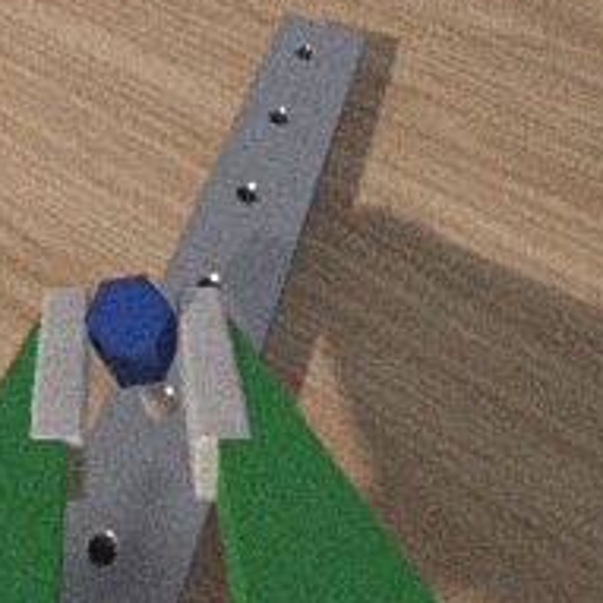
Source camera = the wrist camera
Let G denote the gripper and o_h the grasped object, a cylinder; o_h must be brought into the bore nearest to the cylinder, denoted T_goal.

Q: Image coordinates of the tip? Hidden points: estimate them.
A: (159, 406)

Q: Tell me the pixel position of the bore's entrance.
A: (162, 401)

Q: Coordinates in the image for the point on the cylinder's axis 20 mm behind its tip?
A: (141, 355)

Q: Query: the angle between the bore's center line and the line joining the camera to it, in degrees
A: 29

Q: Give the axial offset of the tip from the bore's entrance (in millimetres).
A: 12.3

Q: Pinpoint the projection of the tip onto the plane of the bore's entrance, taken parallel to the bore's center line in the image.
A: (154, 446)

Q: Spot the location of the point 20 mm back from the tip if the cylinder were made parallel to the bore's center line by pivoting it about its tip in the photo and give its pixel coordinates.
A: (167, 333)

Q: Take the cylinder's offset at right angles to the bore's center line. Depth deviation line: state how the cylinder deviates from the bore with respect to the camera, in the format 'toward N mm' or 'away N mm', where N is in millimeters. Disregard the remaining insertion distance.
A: toward 7.8 mm

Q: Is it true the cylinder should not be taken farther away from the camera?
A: No

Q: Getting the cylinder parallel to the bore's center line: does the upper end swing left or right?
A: right

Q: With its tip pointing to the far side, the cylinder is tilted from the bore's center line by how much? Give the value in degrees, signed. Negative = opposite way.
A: 11

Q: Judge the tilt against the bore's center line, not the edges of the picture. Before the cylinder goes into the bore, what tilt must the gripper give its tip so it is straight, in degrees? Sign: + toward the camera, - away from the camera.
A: +11°

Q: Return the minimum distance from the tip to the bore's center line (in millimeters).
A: 7.8
